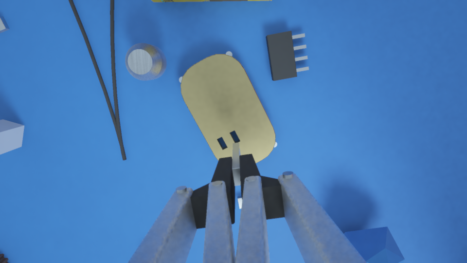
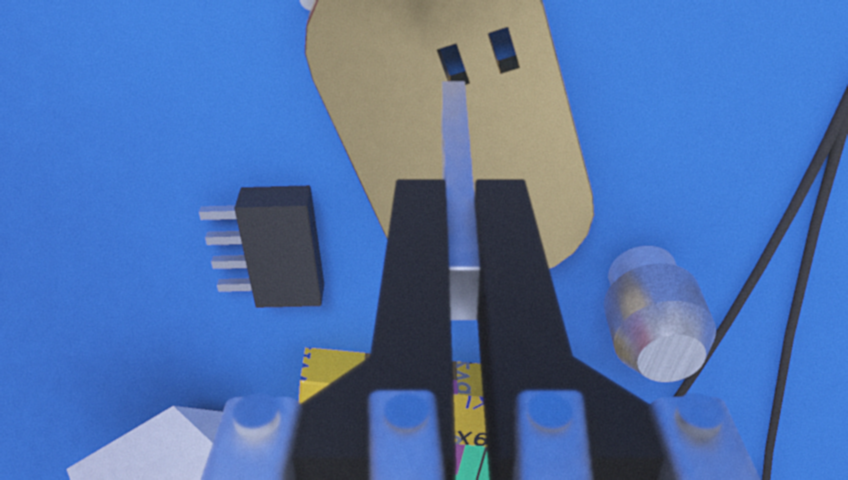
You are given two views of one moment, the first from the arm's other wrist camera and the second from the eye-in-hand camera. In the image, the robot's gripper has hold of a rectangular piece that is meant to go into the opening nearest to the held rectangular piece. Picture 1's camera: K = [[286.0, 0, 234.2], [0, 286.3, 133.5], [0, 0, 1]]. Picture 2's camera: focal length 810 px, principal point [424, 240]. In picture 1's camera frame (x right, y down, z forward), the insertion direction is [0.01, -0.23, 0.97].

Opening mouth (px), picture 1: [234, 137]
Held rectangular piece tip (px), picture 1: [236, 149]
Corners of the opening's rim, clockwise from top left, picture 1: [229, 132], [234, 130], [240, 141], [235, 143]
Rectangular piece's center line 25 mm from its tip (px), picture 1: [237, 160]
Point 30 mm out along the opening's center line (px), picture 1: [234, 147]
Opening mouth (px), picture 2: [453, 66]
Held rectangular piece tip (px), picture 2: [452, 104]
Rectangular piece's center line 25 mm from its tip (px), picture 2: [456, 179]
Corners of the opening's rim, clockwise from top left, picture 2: [436, 49], [456, 42], [470, 83], [450, 89]
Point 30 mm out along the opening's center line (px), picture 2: [459, 139]
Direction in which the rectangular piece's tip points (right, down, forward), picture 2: [0.00, -0.62, 0.78]
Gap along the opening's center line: 23 mm
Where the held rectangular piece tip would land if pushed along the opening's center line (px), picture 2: [449, 52]
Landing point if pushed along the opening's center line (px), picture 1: [236, 141]
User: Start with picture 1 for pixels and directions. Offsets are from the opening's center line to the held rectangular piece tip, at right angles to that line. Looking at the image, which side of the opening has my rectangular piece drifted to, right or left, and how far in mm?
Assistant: Right, 1 mm
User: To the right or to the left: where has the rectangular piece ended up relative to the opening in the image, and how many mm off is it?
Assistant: To the right, 1 mm
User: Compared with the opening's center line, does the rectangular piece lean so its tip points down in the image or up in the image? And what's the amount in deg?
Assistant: 1° down
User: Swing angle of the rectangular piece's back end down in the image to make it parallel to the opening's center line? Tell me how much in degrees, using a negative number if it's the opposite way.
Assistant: 1
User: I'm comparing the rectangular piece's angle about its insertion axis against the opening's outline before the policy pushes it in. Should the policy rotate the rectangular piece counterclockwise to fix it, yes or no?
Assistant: Yes.
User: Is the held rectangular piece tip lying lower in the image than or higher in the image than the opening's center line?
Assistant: Lower
